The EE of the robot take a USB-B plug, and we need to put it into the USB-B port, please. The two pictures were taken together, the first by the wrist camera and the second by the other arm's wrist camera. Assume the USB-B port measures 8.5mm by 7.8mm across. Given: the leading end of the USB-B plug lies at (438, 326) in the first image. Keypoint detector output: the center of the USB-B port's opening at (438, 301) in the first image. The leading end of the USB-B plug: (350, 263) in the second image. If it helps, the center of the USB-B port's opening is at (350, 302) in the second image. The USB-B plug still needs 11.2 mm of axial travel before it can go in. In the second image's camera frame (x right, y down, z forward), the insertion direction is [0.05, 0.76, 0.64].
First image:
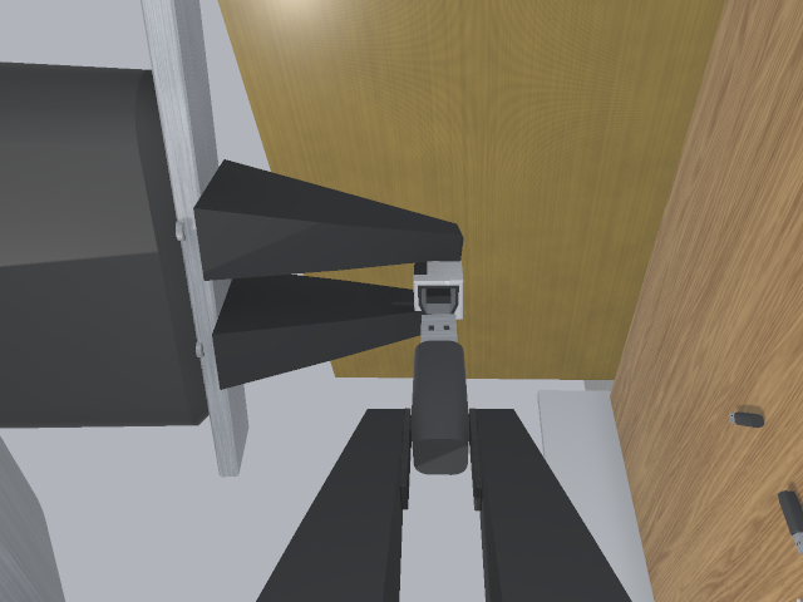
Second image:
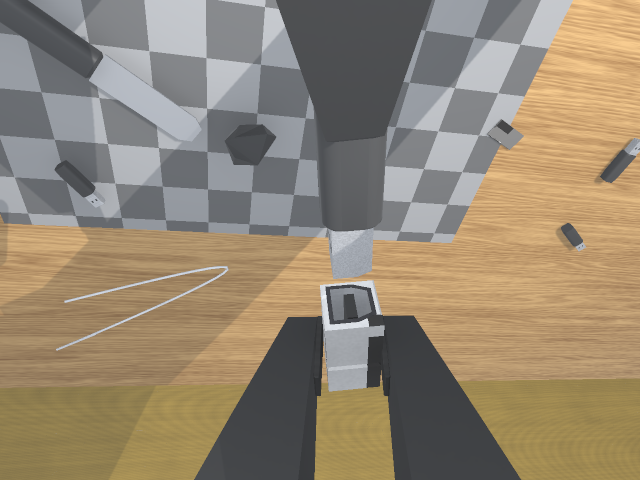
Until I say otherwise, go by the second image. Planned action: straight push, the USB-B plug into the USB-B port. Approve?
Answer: Yes. It's lined up and straight, so slide it straight in.
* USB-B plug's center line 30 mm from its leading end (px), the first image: (439, 416)
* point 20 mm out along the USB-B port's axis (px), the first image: (439, 349)
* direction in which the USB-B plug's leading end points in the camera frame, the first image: [0.05, -0.54, 0.84]
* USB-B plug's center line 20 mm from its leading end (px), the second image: (349, 172)
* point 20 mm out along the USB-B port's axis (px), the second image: (350, 227)
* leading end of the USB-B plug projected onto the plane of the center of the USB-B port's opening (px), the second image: (350, 302)
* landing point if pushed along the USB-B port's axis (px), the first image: (438, 301)
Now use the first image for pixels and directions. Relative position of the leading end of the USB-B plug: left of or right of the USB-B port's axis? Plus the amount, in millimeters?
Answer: 0.0 mm
